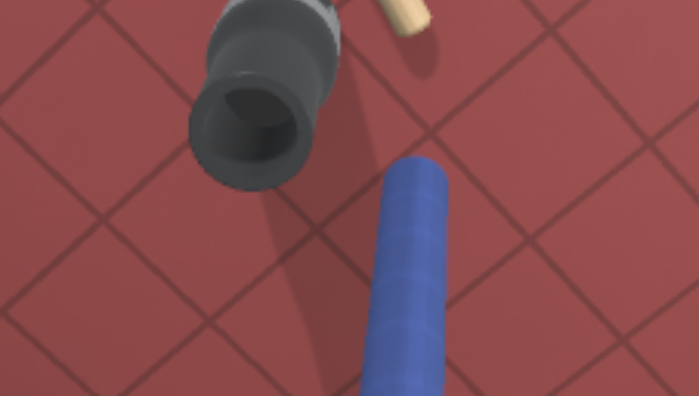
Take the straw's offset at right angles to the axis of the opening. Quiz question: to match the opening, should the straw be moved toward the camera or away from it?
Toward it

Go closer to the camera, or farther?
Closer.

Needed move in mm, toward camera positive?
2.8 mm

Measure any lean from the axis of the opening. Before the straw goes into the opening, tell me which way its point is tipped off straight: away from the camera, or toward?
Toward

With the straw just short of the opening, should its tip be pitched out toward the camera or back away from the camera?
Back away from the camera

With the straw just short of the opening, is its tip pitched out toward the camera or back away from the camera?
Out toward the camera

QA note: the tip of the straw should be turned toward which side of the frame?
Left

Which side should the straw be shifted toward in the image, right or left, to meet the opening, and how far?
Left, 27.8 mm

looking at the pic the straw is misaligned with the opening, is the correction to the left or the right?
to the left
